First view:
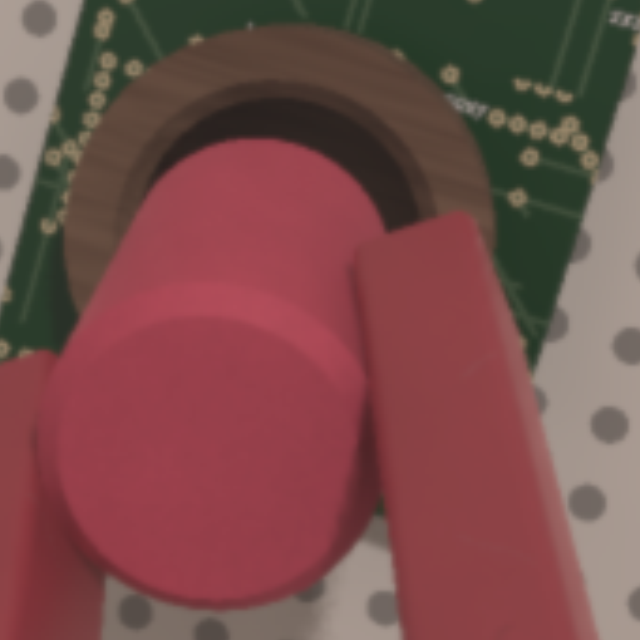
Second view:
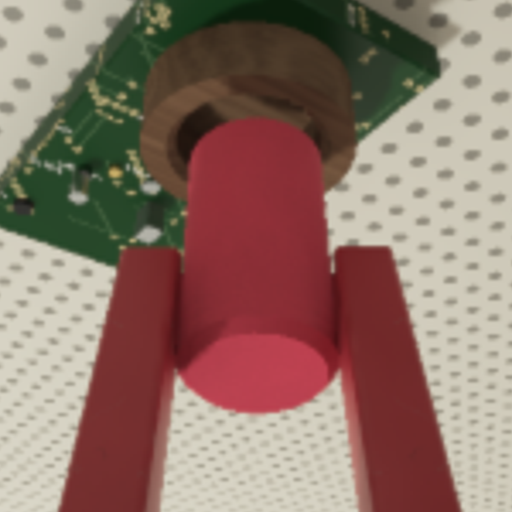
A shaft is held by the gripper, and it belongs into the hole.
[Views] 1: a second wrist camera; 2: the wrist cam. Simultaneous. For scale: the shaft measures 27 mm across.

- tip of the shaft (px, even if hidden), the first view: x=259, y=261
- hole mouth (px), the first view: x=275, y=243
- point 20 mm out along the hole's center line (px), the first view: x=249, y=273
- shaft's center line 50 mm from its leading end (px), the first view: x=209, y=452
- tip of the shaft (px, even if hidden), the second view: x=255, y=162
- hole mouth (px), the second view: x=248, y=151
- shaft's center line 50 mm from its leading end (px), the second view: x=257, y=367
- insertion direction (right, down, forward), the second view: [0.01, -0.78, 0.62]
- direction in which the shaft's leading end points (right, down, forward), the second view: [0.01, -0.68, 0.73]
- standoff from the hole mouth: 4 mm
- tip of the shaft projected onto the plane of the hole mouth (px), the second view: x=255, y=148
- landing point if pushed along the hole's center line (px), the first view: x=264, y=256
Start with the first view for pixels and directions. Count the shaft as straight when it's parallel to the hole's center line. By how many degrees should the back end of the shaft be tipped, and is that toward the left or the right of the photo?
3.0°, toward the left.
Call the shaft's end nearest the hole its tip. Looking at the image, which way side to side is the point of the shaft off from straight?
Left
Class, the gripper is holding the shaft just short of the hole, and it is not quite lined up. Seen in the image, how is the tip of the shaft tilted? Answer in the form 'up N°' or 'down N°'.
up 8.2°
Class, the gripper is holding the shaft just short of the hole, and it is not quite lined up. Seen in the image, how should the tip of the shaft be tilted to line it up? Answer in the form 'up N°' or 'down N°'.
down 8.2°
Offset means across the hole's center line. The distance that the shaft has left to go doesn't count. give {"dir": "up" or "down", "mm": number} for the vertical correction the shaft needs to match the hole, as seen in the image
{"dir": "up", "mm": 1}
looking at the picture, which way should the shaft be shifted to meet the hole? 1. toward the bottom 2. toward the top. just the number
2
